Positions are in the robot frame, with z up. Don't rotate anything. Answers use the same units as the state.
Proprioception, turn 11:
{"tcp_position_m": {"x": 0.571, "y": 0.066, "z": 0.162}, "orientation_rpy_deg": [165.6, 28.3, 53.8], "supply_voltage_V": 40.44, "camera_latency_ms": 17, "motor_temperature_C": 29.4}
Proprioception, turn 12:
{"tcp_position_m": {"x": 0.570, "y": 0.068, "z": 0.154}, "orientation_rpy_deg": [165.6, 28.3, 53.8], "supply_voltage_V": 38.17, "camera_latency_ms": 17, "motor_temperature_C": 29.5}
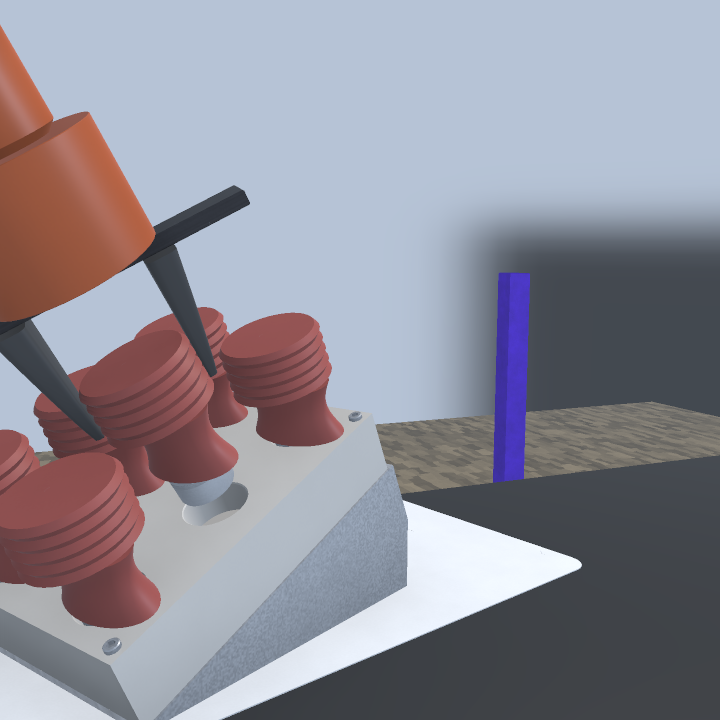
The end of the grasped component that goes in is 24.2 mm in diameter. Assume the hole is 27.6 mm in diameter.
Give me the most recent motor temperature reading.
29.5 C
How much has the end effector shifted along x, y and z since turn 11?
{"x": -0.001, "y": 0.002, "z": -0.008}
